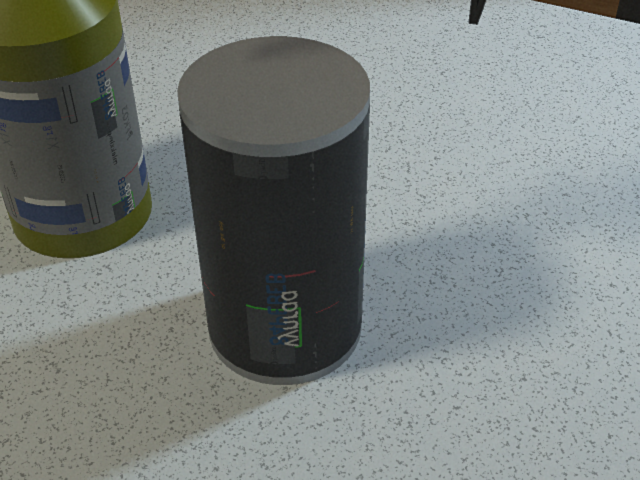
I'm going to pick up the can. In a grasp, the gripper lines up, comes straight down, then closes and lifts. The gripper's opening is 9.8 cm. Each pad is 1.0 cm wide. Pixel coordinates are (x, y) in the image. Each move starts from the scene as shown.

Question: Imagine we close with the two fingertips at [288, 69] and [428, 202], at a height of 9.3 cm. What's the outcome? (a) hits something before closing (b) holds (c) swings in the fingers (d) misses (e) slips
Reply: e

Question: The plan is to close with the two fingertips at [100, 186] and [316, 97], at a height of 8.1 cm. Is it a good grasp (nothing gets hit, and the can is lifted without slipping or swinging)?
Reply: No

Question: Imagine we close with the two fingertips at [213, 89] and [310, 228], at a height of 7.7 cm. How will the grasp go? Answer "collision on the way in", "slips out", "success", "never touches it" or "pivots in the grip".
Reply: collision on the way in
